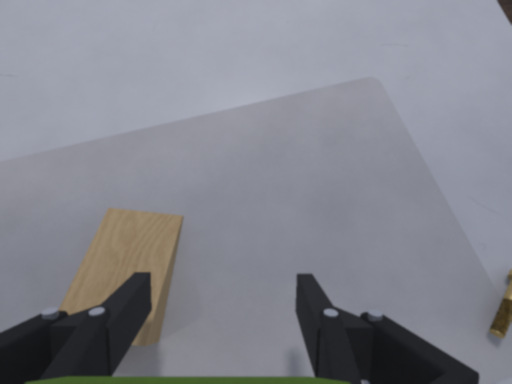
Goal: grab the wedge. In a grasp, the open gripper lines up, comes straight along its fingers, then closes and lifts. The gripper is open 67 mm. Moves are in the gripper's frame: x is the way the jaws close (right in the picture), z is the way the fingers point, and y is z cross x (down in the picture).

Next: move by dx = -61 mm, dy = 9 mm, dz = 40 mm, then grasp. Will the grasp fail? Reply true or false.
false
